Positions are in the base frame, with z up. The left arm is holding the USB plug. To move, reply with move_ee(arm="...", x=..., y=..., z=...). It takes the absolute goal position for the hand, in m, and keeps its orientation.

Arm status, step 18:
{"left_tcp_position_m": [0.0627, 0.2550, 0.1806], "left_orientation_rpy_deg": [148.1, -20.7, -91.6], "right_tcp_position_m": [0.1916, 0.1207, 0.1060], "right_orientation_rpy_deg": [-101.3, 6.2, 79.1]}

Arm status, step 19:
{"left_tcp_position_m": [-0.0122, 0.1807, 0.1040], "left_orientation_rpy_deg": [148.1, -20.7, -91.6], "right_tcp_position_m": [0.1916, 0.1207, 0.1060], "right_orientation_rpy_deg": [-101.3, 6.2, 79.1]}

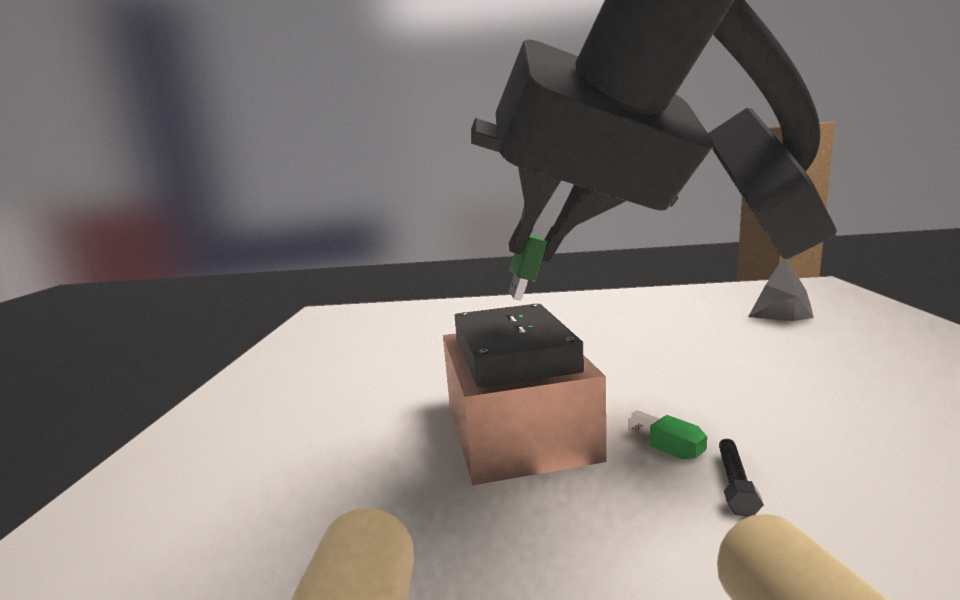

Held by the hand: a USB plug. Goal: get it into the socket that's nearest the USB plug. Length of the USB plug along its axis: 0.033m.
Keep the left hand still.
move_ee(arm="left", x=-0.0122, y=0.1807, z=0.1040)
